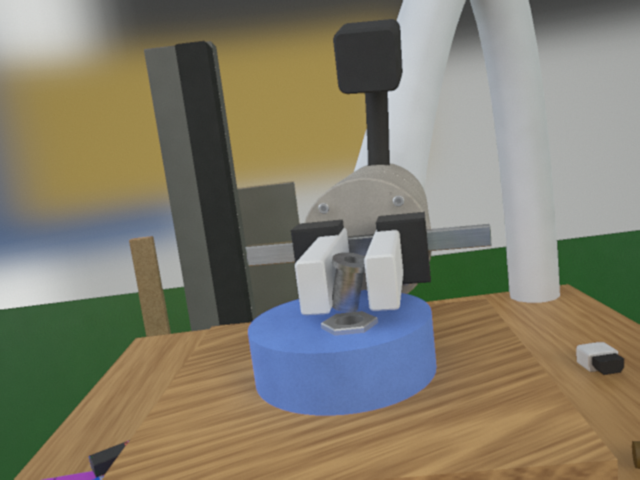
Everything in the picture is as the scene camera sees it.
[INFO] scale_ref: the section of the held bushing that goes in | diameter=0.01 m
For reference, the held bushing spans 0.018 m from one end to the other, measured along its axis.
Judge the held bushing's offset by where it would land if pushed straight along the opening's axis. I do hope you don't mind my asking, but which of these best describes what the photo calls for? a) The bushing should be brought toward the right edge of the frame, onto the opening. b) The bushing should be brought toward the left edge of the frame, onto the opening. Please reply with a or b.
a
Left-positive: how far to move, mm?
-1.0 mm
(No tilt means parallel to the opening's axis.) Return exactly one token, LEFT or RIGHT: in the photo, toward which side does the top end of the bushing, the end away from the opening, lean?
RIGHT
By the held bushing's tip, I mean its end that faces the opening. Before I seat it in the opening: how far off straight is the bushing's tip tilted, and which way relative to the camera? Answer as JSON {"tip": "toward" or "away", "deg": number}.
{"tip": "away", "deg": 9.7}
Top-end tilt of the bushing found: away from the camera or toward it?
The top end is tilted 9.7° toward the camera.
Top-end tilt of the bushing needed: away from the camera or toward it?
The top end needs tilting 9.7° away from the camera.
